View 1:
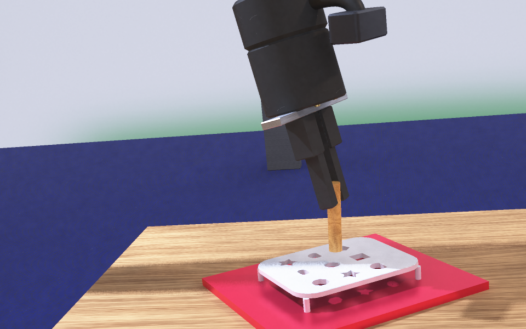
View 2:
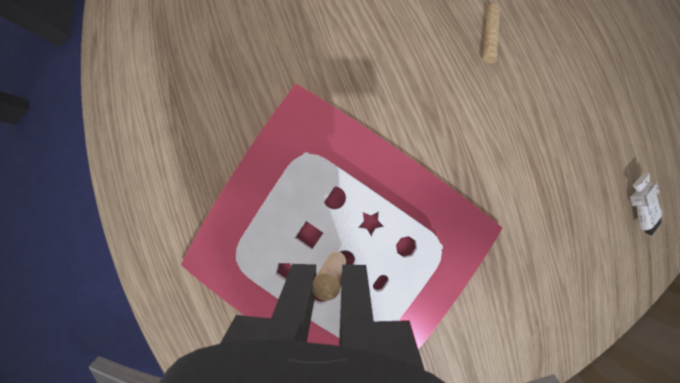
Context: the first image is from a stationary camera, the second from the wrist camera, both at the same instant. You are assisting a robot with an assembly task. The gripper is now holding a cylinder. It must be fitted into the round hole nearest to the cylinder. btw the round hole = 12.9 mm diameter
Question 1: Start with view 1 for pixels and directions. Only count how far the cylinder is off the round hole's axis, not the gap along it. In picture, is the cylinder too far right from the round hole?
Yes
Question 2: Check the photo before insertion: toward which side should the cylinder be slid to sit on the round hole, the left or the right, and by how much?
The left, 4.0 mm
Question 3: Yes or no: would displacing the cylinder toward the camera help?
Yes
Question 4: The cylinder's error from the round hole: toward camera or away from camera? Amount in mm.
Away from camera, 4.1 mm.
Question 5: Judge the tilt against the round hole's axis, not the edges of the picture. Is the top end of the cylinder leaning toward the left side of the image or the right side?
Right side
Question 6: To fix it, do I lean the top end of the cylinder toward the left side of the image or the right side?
Left side
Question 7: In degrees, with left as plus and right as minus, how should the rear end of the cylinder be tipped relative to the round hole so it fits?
+2°
